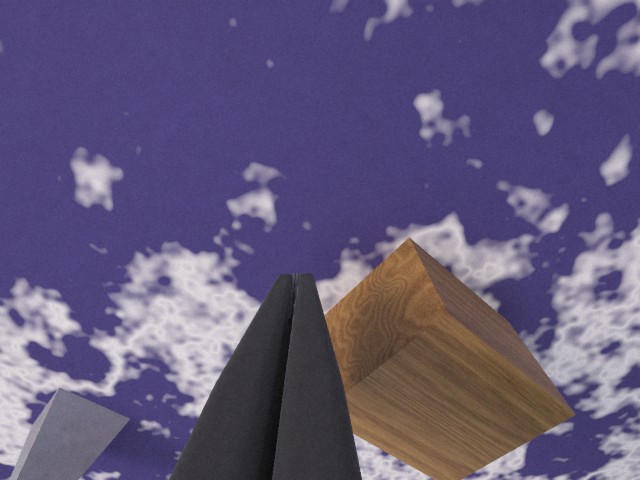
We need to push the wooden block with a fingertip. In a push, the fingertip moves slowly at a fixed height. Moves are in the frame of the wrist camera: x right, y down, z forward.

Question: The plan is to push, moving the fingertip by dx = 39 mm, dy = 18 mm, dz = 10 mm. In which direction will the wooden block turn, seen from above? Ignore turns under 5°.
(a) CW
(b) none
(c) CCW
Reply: a

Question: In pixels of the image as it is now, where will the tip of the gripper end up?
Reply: (429, 353)

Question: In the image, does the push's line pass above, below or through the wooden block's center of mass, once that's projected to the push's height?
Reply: Above it
